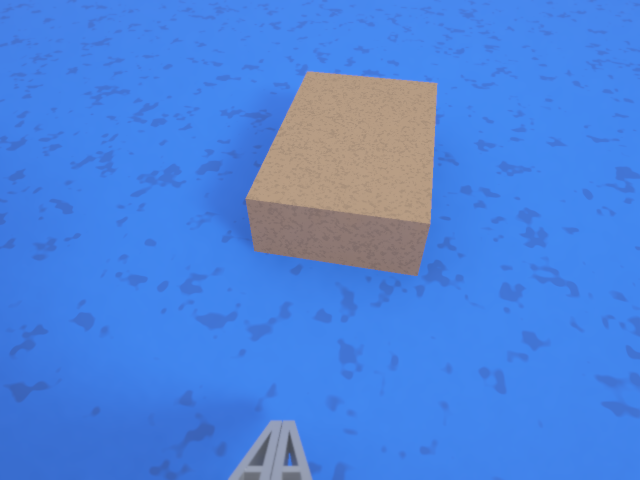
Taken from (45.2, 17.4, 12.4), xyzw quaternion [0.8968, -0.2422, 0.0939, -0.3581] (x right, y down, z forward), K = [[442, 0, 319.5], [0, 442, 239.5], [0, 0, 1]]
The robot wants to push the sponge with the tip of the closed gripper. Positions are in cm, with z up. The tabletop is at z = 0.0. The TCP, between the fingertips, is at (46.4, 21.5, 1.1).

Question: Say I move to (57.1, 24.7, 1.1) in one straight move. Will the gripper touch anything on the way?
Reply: No

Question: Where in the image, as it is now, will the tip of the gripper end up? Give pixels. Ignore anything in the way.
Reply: (498, 209)

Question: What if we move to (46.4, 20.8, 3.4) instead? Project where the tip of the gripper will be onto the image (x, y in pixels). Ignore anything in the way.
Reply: (291, 417)
